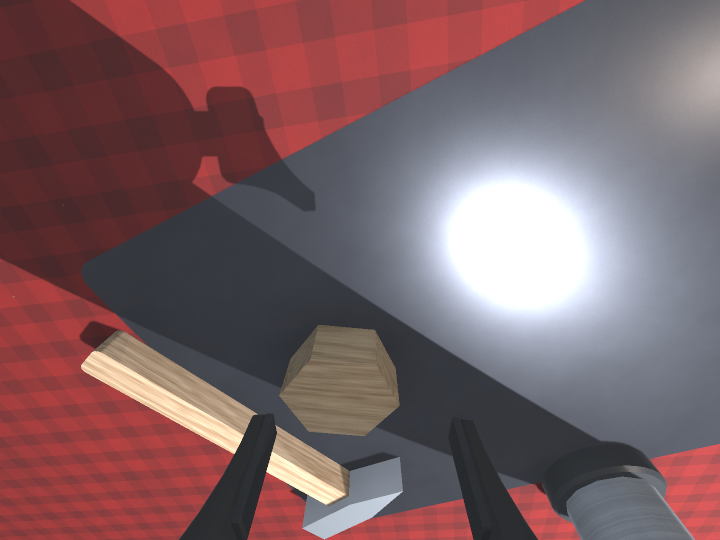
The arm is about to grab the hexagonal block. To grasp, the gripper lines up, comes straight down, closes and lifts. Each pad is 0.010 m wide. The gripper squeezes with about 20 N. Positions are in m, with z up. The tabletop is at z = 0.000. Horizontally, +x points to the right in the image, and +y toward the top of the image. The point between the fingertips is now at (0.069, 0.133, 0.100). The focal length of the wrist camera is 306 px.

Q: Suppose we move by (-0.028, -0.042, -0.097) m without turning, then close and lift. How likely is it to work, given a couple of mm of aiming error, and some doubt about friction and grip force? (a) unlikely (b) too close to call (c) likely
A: a

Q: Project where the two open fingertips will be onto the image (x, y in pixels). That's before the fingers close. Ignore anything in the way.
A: (280, 330) and (362, 331)

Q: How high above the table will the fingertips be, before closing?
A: 0.003 m

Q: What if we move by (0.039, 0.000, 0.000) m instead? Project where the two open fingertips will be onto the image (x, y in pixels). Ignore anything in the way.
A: (399, 425) and (575, 429)

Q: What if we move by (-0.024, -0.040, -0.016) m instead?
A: (241, 449) and (369, 452)

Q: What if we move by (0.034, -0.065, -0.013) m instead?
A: (378, 492) and (500, 495)
